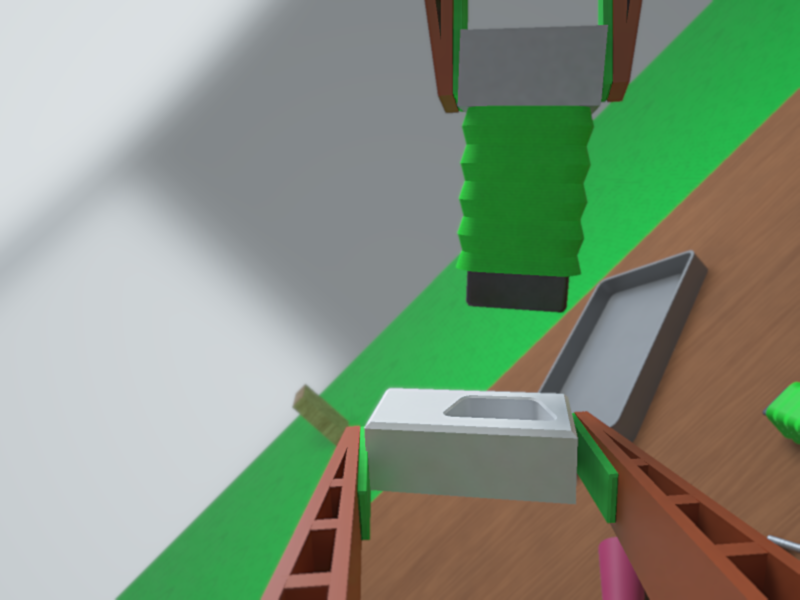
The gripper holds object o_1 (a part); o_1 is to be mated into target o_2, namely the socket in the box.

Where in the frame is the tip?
(515, 304)
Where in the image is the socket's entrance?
(499, 406)
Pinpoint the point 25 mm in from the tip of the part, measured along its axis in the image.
(522, 198)
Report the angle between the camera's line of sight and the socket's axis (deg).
68
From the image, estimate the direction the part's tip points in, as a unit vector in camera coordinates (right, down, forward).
[-0.02, 0.98, 0.22]
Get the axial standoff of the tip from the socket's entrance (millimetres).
21.5
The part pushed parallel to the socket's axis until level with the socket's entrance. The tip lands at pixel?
(515, 389)
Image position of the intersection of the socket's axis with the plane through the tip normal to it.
(499, 315)
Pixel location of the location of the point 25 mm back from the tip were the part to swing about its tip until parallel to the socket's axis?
(516, 198)
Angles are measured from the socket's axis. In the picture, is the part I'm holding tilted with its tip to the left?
Yes
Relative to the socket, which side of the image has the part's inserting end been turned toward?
Left
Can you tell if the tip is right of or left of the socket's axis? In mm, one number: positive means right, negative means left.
3.8
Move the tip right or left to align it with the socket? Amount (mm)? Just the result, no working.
3.8 mm left
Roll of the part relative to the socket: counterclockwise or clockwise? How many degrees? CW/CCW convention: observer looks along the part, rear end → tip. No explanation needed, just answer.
2° clockwise
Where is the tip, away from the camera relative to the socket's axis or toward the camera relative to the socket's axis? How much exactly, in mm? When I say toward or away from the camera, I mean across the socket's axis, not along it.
11.4 mm away
